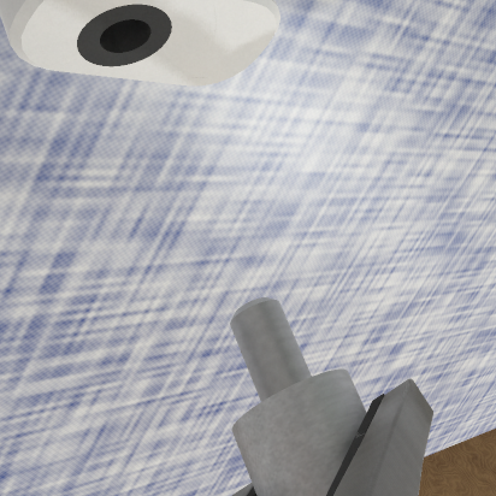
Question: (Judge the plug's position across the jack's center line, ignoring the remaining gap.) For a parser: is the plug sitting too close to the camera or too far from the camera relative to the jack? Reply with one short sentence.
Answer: It is too far from the camera.
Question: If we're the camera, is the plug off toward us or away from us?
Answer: away from us
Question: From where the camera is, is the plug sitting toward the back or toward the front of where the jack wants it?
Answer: back
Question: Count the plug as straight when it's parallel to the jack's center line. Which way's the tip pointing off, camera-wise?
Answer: Toward the camera.
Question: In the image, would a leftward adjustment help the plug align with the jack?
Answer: Yes
